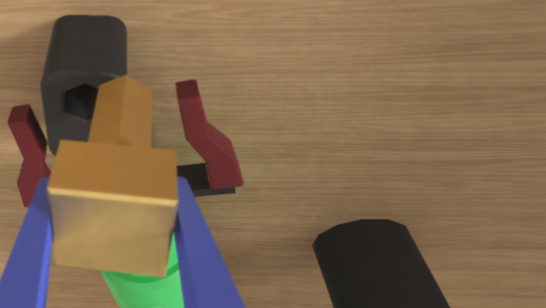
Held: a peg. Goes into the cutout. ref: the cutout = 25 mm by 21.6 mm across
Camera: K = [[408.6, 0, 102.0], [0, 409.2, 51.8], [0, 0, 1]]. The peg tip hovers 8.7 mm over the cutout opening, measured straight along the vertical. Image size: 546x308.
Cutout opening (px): x=85, y=103
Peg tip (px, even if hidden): x=125, y=97
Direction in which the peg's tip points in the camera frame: [0.11, -0.52, 0.85]
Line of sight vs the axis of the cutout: 48°
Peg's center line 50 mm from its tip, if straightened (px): x=125, y=211
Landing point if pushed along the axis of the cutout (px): x=125, y=82
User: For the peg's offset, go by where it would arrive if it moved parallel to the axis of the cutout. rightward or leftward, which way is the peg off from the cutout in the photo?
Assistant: rightward
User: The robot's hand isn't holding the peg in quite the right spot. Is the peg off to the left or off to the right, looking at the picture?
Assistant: It's off to the right.
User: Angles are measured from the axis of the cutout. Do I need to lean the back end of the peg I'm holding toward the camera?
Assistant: No.
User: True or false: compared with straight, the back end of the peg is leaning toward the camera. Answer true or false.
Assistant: true
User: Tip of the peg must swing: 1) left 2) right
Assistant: 1
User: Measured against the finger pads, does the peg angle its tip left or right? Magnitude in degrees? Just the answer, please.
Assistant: Right, 6°
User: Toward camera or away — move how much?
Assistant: 14.4 mm away from the camera.
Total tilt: 10°
